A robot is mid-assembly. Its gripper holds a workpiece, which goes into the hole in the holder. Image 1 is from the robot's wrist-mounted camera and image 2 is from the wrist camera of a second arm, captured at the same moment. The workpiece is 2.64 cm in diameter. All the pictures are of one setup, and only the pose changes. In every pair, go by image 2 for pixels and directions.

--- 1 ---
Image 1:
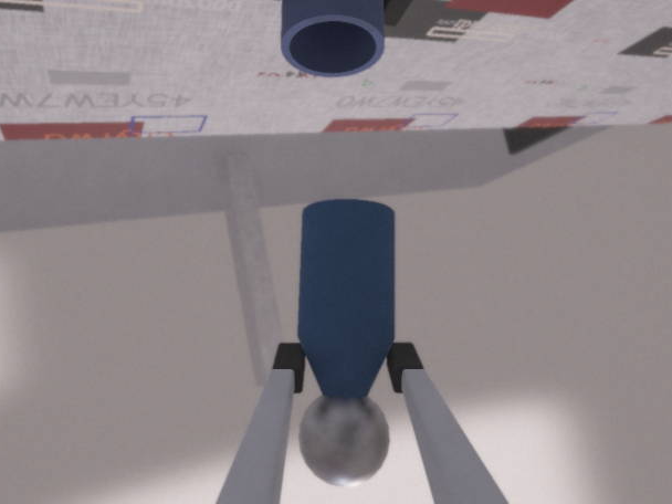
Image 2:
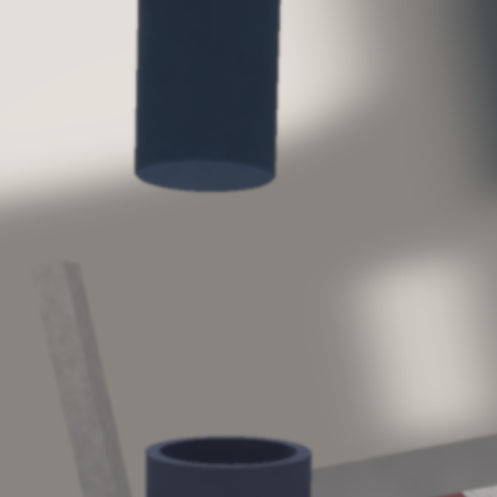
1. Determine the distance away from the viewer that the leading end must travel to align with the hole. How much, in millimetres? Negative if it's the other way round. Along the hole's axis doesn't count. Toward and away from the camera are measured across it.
0.2

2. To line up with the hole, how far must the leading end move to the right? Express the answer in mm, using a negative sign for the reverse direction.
4.4
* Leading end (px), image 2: (204, 178)
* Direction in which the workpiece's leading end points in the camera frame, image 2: [-0.02, 1.00, 0.05]

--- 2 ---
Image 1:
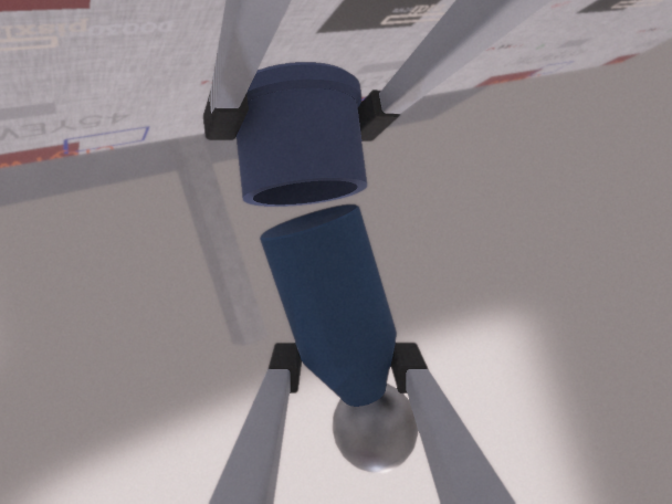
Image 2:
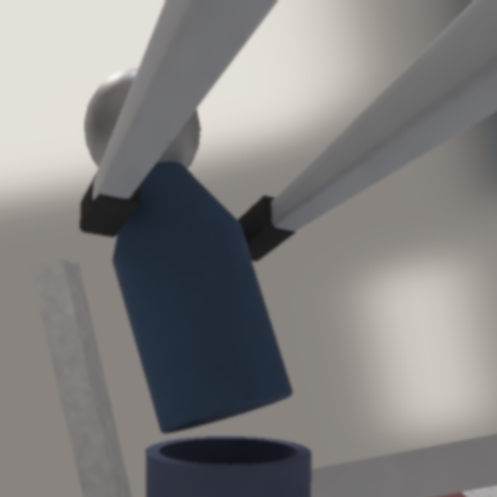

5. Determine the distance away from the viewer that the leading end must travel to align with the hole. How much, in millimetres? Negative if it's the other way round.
0.0

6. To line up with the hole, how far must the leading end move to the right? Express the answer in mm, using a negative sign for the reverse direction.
0.1
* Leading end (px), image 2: (227, 414)
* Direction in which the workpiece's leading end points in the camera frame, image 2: [0.28, 0.95, -0.14]

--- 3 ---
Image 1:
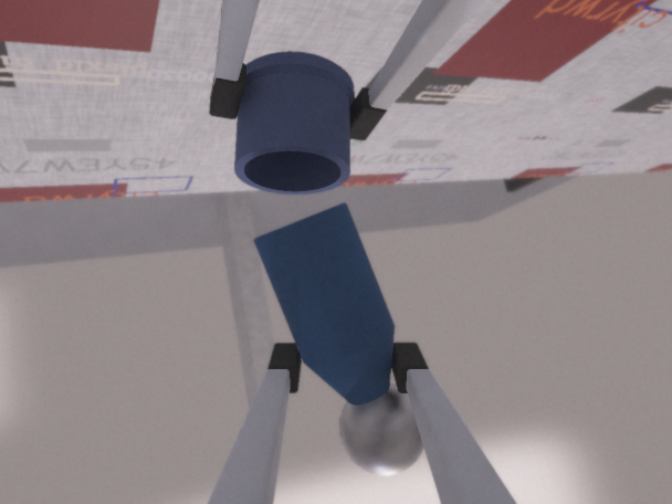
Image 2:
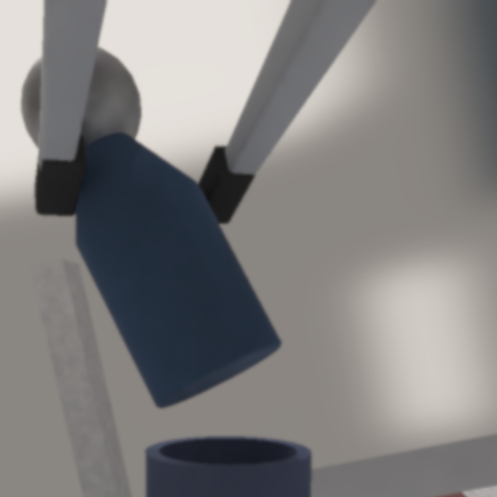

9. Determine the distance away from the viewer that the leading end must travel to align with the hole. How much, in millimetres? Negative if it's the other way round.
2.2

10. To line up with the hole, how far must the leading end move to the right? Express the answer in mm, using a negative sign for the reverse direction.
1.5
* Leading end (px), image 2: (220, 377)
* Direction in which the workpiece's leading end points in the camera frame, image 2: [0.45, 0.88, -0.12]

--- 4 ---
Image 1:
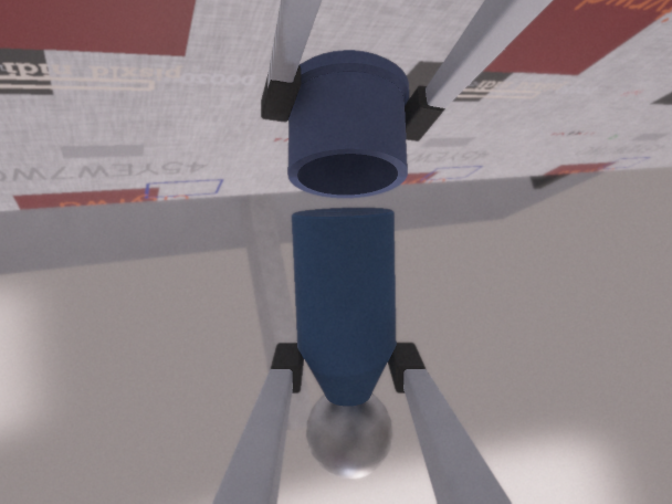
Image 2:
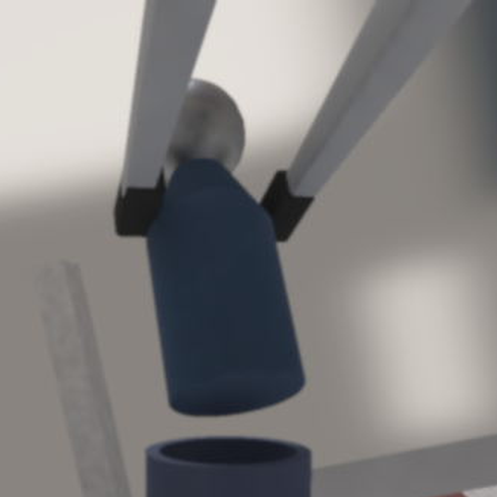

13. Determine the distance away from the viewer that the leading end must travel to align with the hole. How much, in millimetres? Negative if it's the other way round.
0.7

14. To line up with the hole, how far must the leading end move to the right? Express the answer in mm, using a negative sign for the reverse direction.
-1.8
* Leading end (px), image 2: (237, 396)
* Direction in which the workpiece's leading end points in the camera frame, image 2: [0.15, 0.93, -0.33]

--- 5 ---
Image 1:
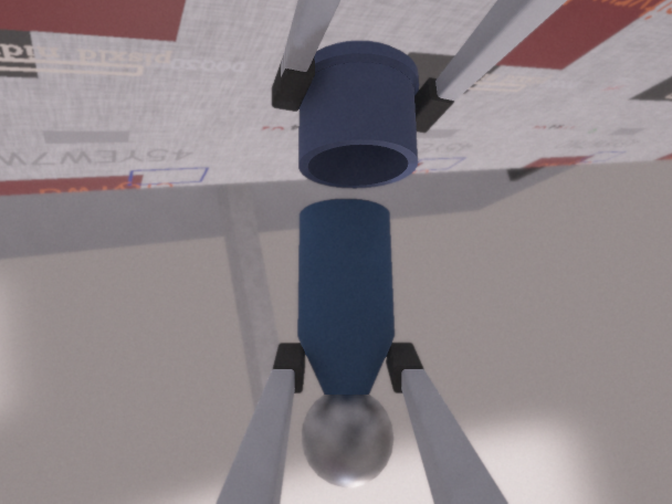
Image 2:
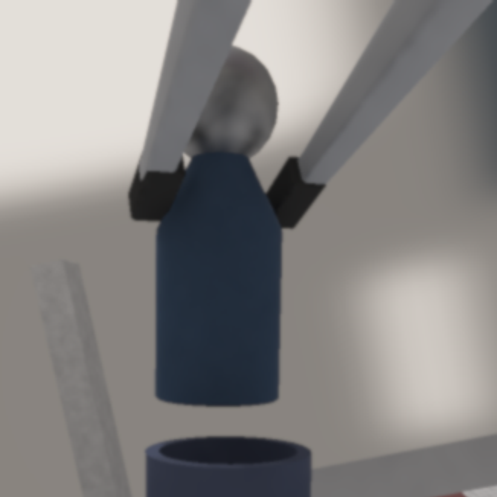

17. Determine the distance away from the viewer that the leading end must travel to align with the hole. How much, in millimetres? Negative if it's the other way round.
-15.1

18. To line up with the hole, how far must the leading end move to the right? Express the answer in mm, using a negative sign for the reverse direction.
2.2
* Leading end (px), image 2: (216, 398)
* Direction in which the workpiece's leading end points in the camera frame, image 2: [-0.01, 1.00, 0.09]
